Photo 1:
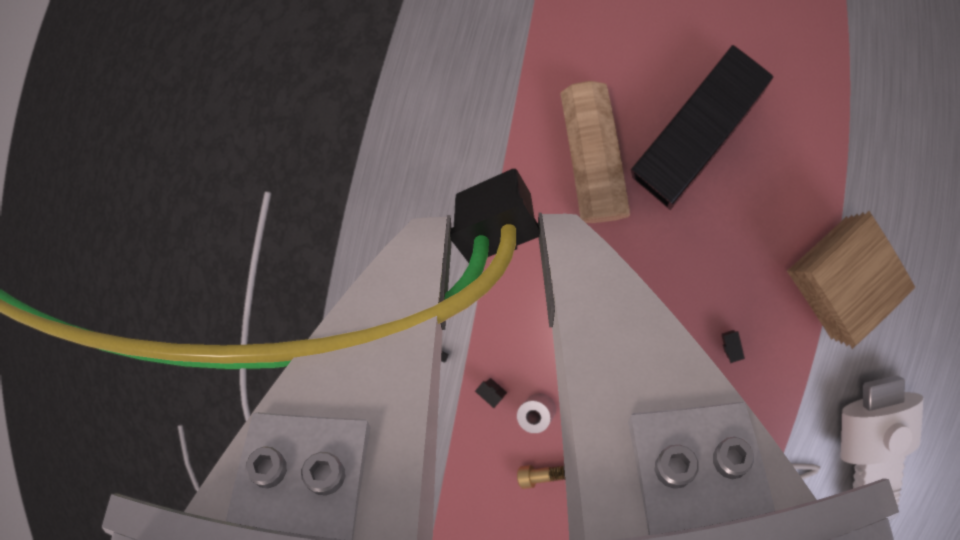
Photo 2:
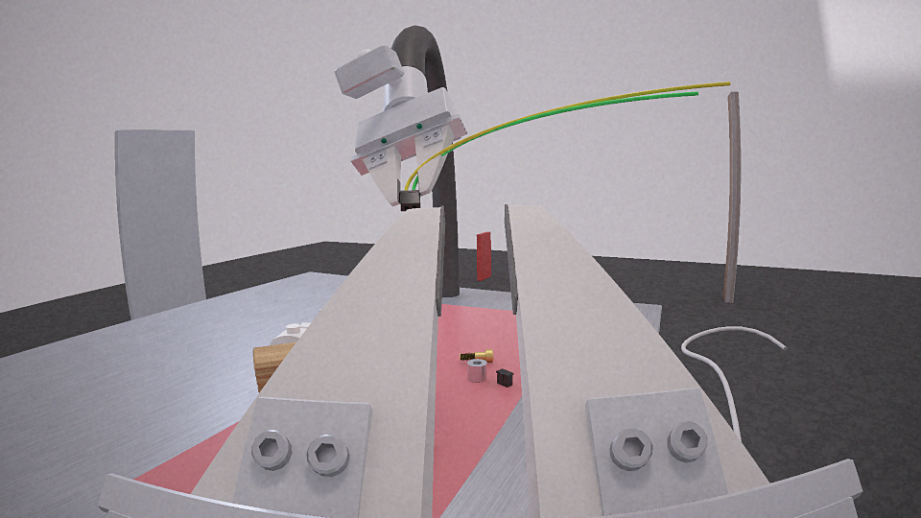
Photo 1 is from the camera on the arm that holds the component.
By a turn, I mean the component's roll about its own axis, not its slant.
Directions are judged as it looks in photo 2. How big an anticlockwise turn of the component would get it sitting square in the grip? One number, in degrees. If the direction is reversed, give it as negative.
26
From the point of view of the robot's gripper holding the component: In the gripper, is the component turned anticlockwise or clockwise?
Anticlockwise
